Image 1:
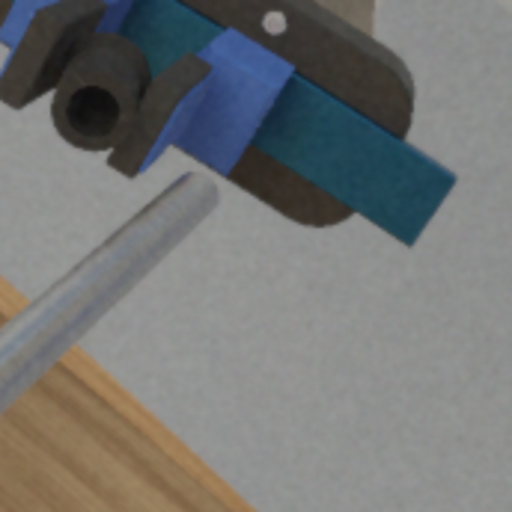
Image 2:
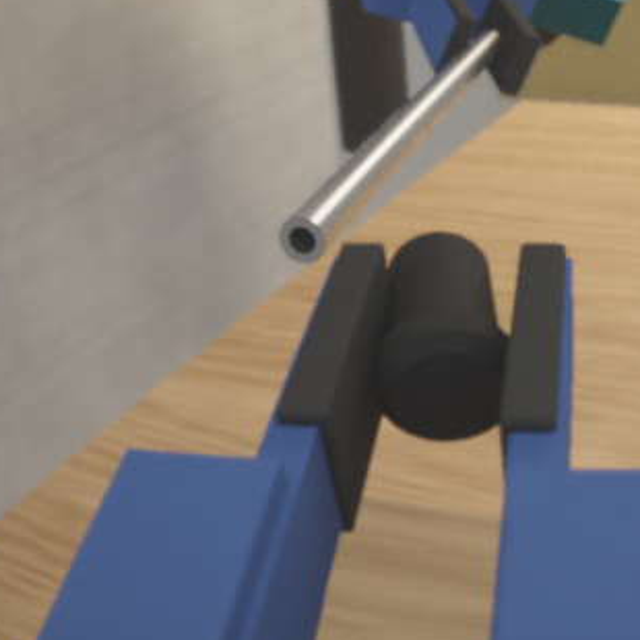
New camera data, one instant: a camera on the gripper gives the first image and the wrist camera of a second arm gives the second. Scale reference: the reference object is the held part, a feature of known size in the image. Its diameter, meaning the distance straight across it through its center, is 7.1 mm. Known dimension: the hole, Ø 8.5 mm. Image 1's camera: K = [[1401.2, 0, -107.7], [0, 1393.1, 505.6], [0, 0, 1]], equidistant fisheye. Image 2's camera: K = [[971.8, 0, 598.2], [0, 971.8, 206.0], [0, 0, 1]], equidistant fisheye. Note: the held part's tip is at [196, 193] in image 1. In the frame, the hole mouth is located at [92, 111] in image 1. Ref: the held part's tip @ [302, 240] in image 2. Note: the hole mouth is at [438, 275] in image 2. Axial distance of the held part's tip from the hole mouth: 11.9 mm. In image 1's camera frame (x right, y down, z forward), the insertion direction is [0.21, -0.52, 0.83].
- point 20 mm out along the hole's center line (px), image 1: [81, 148]
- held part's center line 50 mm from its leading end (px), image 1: [59, 317]
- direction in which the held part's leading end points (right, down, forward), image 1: [0.50, -0.48, 0.72]
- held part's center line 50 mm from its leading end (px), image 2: [403, 132]
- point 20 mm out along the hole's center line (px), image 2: [433, 199]
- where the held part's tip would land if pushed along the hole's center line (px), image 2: [294, 289]
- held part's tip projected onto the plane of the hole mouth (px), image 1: [197, 169]
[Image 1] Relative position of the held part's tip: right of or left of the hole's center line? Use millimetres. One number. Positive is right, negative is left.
18
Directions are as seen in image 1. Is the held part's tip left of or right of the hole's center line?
right
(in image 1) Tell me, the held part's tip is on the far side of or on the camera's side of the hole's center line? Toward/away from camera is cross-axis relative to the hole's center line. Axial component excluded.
far side
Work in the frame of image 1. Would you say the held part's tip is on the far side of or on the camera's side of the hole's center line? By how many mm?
far side, 6 mm
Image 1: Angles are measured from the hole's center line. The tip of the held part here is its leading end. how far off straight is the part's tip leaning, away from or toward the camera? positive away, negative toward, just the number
-3°
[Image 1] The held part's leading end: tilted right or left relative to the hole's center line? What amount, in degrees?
right, 18 degrees
